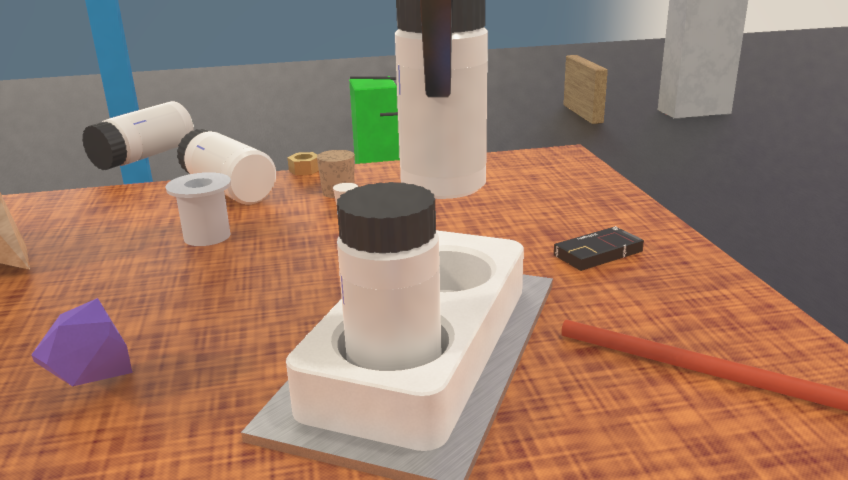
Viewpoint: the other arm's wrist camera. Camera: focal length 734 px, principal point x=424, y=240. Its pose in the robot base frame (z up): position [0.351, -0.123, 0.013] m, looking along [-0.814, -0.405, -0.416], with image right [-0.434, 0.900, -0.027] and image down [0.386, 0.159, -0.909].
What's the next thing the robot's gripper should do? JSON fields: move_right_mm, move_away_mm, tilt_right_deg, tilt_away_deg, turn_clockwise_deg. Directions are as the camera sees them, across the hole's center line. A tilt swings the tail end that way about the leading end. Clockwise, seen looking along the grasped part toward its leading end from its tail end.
{"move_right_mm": -0.2, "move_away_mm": 0.1, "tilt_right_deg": 0, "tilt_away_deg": 0, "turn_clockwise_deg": 0}

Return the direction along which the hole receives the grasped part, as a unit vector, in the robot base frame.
[0.00, 0.00, -1.00]

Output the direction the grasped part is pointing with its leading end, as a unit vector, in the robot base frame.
[0.00, 0.00, -1.00]

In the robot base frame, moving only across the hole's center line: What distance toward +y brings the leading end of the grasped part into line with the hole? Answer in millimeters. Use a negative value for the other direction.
-0.3

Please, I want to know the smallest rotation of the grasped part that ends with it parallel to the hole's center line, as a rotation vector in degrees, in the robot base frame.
[0, 0, 0]

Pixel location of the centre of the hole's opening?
x=444, y=267

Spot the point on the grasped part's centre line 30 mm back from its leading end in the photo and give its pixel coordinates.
x=442, y=111

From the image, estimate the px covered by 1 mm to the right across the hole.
2.4

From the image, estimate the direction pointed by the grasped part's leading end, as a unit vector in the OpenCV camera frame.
[0.02, 0.91, 0.41]

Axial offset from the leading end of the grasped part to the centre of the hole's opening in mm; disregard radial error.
36.9 mm

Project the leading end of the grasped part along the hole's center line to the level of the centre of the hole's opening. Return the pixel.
x=444, y=267
